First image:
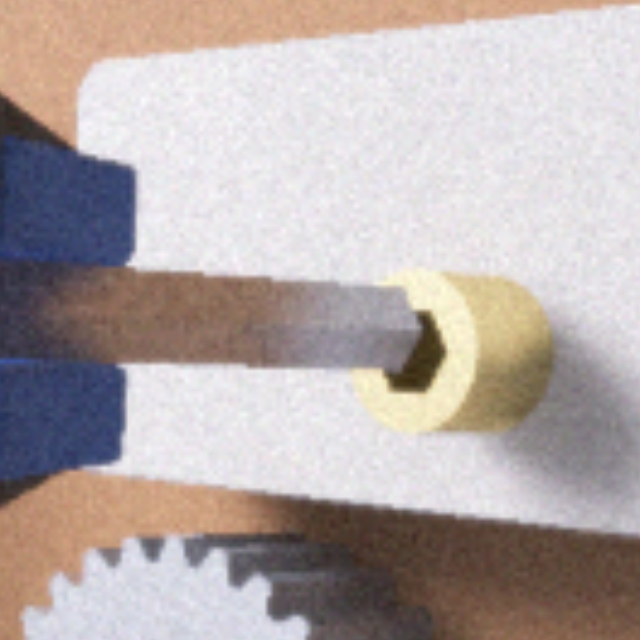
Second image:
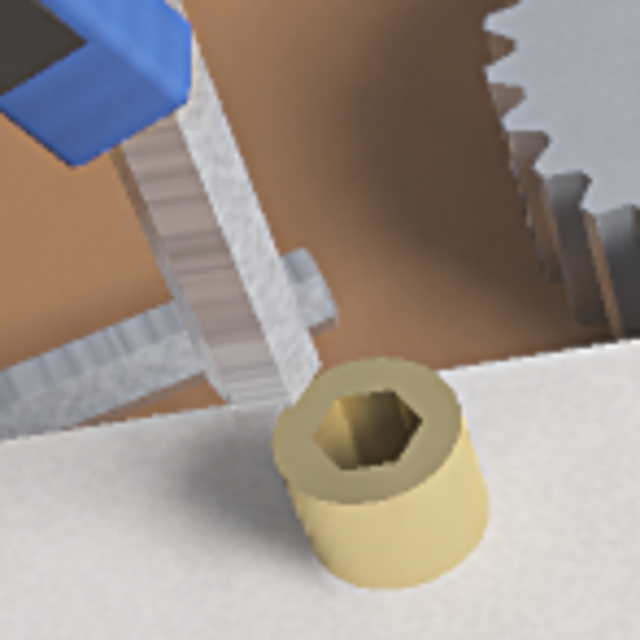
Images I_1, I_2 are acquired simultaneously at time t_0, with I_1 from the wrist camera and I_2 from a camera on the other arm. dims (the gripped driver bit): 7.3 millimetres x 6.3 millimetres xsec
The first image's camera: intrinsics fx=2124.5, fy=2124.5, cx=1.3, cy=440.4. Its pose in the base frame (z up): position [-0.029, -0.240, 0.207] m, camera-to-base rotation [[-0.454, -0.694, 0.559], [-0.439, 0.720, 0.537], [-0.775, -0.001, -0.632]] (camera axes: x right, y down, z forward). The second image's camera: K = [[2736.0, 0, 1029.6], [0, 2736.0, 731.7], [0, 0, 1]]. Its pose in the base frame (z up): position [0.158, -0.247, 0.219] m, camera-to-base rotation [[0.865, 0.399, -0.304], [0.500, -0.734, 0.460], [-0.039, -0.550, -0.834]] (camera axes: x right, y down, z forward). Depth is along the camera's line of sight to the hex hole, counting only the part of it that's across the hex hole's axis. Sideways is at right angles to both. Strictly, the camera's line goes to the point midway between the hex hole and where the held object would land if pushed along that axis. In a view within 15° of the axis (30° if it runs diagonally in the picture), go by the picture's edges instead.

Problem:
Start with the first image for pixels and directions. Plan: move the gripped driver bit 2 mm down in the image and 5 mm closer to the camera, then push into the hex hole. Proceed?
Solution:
No. That move goes the wrong way. Move the gripped driver bit 2 mm down in the image and 5 mm farther from the camera. Then guide it straight in.
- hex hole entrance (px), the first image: (410, 351)
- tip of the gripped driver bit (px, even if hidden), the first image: (387, 329)
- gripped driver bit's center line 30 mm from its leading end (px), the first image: (85, 313)
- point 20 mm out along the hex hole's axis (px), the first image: (231, 343)
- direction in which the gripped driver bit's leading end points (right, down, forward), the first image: [0.77, 0.00, 0.63]
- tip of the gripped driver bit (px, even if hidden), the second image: (267, 378)
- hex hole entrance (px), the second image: (367, 429)
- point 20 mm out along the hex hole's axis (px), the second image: (289, 223)
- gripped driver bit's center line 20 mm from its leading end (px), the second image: (175, 156)
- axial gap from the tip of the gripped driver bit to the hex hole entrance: 8 mm
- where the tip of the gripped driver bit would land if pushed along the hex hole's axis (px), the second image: (300, 458)
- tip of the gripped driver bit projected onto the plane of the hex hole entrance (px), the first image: (458, 332)
